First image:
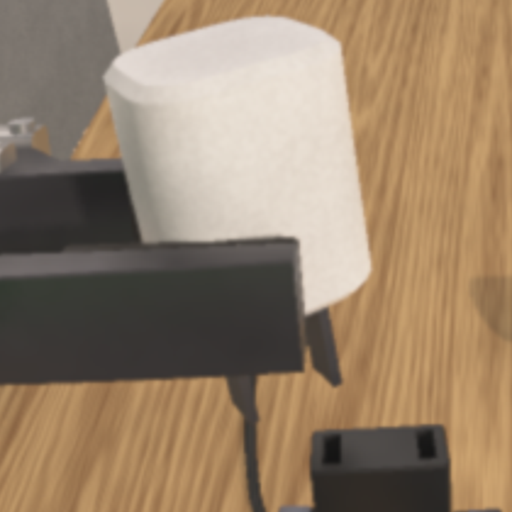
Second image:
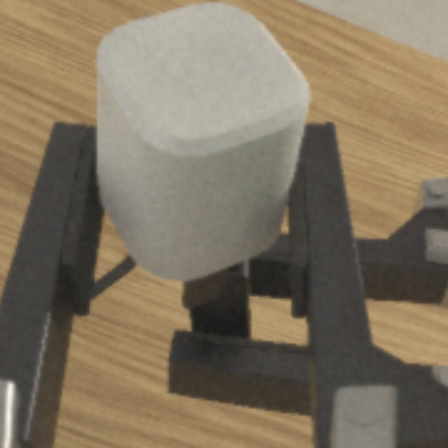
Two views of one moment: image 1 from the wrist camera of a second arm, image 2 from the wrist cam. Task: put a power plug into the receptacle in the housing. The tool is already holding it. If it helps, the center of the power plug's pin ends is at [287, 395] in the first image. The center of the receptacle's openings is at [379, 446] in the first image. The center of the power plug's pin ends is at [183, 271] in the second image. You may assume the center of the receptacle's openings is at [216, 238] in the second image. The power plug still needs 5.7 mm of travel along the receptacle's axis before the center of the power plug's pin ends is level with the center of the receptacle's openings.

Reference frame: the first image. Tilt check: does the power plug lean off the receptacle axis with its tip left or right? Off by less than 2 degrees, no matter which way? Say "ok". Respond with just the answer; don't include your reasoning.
Right
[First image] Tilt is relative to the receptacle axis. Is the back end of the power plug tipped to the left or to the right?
left
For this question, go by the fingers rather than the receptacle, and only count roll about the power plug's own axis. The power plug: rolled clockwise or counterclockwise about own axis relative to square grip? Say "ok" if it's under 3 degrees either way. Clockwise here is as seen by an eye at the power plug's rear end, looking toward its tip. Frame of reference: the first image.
Counterclockwise
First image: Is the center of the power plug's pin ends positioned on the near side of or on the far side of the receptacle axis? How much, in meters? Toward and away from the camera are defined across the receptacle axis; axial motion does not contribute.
0.0058 m to the far side
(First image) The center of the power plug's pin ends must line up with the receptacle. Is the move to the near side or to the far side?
Near side
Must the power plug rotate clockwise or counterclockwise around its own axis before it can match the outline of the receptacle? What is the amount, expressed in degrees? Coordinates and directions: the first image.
29 degrees clockwise
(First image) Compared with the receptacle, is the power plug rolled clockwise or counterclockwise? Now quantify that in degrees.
29 degrees counterclockwise
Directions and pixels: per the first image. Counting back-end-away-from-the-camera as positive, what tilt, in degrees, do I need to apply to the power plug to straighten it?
7 degrees
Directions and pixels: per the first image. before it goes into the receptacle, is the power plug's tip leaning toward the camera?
no
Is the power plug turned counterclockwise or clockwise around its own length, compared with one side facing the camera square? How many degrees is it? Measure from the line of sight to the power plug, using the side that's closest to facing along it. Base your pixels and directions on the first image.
19 degrees counterclockwise
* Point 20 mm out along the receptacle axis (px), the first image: [371, 312]
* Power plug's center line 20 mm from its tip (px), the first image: [259, 269]
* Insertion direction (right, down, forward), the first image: [0.01, 0.94, 0.34]
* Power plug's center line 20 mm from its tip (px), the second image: [189, 200]
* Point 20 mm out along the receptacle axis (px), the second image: [211, 161]
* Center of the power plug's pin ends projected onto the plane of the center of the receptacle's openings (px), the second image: [185, 292]
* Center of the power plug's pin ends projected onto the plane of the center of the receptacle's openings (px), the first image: [291, 430]
